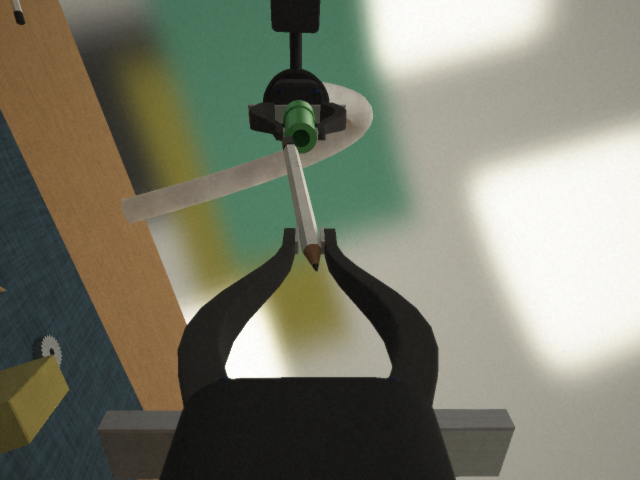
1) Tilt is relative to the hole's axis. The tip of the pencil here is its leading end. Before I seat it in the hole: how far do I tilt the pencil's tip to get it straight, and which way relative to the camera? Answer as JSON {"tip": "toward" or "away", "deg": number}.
{"tip": "away", "deg": 6}
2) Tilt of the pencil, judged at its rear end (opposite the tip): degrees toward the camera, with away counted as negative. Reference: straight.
-6°
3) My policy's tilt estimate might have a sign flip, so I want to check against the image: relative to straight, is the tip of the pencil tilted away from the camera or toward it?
The tip is tilted toward the camera.
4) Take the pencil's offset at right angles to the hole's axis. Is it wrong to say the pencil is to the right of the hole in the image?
Yes
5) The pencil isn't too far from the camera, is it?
No, it isn't.
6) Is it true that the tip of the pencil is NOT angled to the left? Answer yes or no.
no
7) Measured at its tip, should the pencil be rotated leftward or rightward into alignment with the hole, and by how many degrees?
Rightward, 5°
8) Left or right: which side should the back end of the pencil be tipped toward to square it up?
Left
